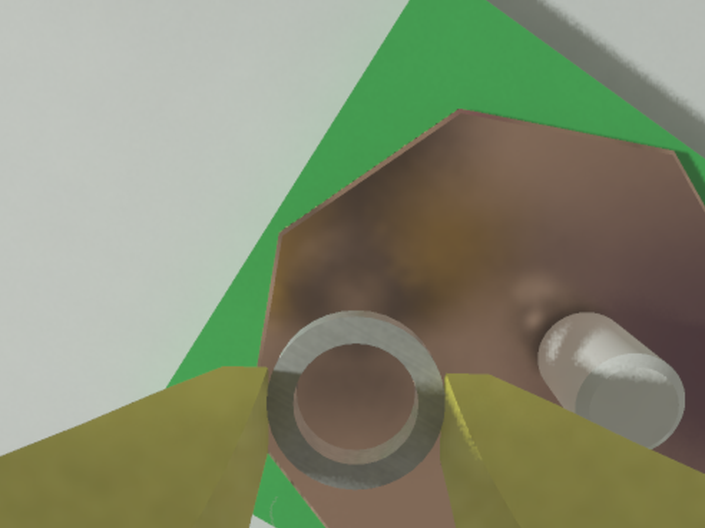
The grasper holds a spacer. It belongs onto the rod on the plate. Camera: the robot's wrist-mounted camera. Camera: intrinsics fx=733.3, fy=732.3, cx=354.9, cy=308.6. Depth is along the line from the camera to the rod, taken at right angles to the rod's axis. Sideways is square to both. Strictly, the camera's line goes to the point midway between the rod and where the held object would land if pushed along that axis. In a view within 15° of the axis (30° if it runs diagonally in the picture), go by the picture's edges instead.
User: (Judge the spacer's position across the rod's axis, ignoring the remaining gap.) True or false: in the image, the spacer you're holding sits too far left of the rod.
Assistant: True
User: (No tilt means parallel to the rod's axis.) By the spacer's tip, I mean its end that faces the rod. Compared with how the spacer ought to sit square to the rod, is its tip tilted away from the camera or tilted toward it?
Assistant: Away from the camera
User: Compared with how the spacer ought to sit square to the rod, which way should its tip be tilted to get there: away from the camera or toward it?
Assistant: Toward it
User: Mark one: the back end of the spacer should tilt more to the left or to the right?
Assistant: left
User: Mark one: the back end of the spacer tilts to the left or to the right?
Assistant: right
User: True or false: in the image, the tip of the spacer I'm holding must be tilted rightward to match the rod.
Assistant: True
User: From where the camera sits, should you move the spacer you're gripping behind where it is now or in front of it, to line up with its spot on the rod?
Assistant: Behind
